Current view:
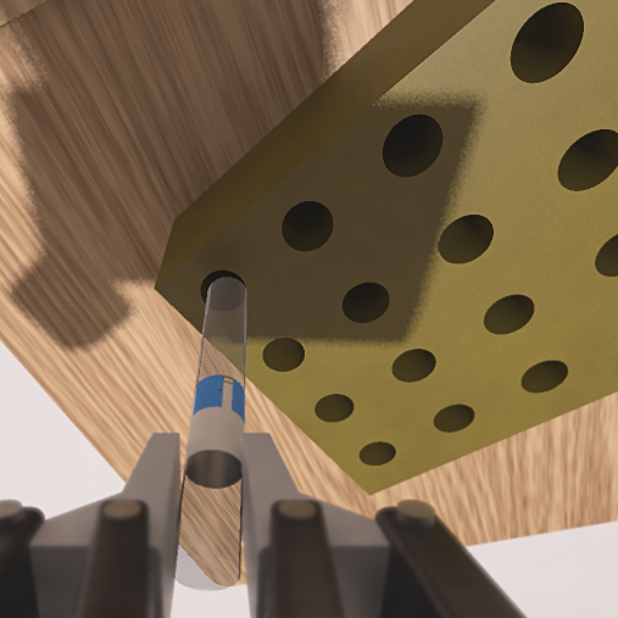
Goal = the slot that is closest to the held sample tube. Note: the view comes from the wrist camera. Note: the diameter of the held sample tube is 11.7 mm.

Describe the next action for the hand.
Shift the held sample tube 1.4 mm left and 5.6 mm away from the camera. Then slide it straight in.
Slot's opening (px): (223, 291)
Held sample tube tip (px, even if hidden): (227, 293)
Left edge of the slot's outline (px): (200, 289)
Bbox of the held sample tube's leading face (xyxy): [209, 277, 245, 309]
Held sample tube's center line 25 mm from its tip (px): (223, 343)
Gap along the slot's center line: 10.9 mm
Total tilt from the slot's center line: 0 deg
